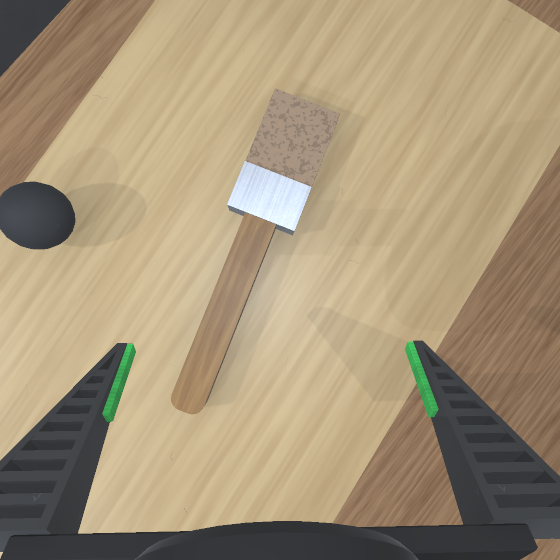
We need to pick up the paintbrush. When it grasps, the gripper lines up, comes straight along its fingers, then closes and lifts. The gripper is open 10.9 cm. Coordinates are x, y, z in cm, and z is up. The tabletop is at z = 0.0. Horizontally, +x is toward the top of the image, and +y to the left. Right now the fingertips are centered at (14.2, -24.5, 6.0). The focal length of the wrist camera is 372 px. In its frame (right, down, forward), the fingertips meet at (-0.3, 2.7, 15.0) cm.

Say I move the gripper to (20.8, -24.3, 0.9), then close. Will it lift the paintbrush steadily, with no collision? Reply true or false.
true
